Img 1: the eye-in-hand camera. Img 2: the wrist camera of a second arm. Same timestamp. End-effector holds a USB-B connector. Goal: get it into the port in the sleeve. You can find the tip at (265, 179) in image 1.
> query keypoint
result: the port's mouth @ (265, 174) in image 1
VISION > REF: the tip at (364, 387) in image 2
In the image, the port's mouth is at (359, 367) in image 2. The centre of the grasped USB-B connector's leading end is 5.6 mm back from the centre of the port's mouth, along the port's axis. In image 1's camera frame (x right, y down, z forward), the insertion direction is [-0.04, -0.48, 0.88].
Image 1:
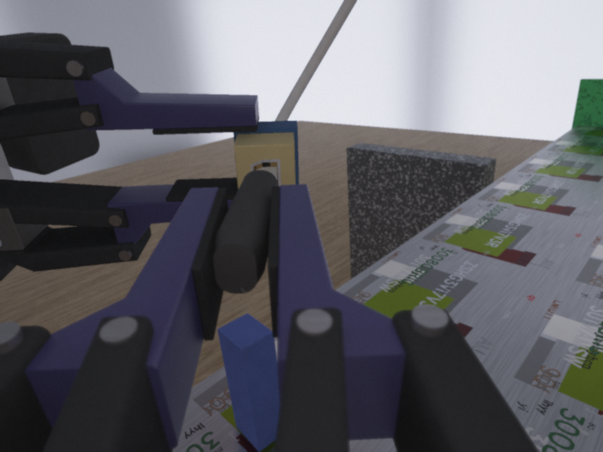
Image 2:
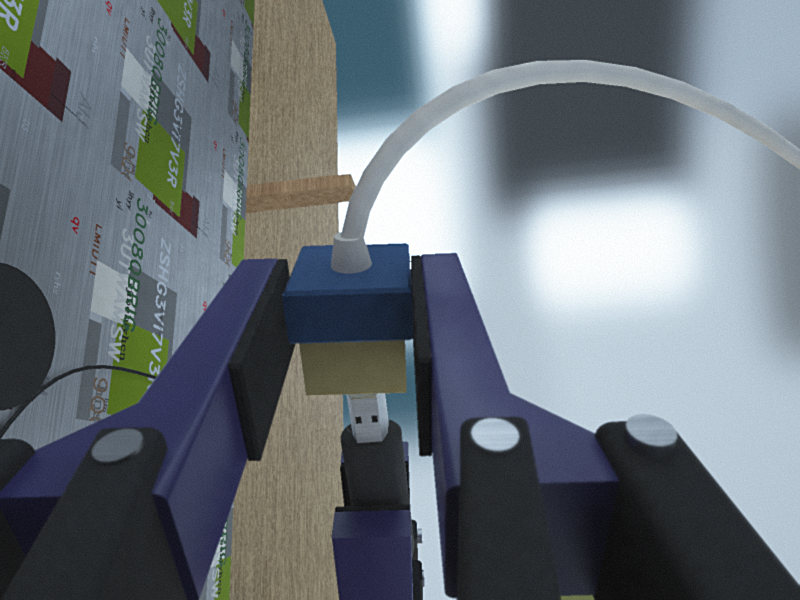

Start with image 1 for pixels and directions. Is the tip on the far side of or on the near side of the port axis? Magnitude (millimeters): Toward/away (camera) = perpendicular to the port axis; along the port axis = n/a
near side, 1 mm
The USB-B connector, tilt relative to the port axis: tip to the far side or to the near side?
far side
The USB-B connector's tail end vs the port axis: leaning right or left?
left
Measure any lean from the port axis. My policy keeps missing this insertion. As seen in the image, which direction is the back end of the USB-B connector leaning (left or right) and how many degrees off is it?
Left, 4 degrees
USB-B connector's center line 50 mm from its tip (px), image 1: (238, 259)
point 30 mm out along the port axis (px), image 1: (261, 217)
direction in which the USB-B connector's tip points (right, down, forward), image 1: [0.03, -0.42, 0.91]
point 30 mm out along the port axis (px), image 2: (367, 470)
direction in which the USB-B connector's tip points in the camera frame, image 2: [-0.09, -0.91, -0.40]
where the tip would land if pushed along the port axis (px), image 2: (362, 366)
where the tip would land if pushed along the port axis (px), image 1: (266, 172)
